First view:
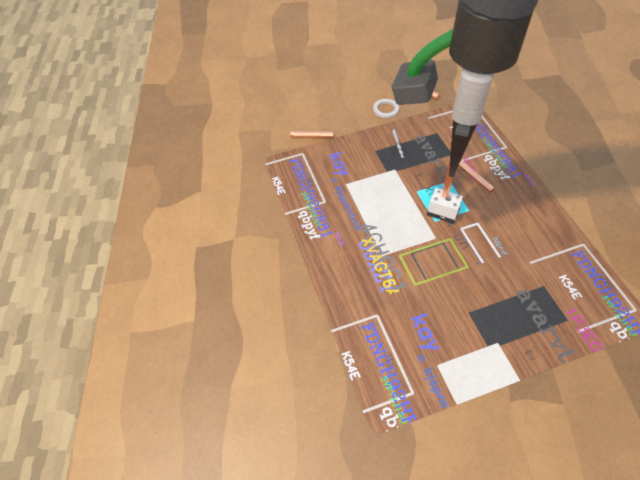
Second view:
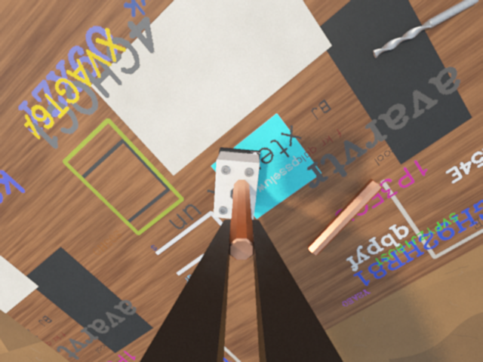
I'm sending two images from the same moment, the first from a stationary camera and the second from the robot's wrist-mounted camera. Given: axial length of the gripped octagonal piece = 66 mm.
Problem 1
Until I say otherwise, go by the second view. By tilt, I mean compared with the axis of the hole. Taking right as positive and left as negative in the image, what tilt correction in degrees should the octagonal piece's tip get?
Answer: 2°

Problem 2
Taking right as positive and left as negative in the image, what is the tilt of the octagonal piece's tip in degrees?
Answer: -2°

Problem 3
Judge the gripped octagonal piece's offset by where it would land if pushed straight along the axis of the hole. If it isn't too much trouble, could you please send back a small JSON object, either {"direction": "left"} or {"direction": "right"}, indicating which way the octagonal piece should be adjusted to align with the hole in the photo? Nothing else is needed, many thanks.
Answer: {"direction": "left"}

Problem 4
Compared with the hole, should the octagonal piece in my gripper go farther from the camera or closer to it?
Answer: It should go farther from the camera.

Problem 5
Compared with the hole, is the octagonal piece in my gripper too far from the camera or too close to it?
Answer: It's too close to the camera.

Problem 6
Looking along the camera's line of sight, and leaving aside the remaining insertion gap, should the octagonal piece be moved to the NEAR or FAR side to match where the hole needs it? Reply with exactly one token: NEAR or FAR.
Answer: FAR
